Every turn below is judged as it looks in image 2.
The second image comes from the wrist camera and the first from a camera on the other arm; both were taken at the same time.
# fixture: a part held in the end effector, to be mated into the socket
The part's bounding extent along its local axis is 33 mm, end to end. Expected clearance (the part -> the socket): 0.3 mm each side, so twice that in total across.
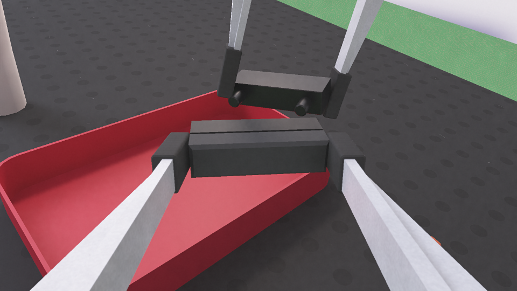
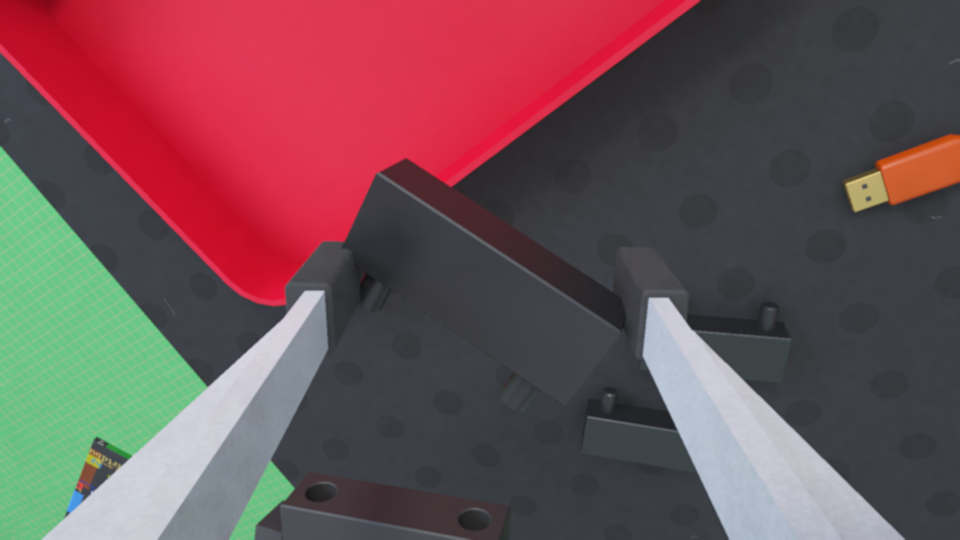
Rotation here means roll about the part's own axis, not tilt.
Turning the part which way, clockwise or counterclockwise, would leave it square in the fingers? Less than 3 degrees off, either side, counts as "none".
counterclockwise
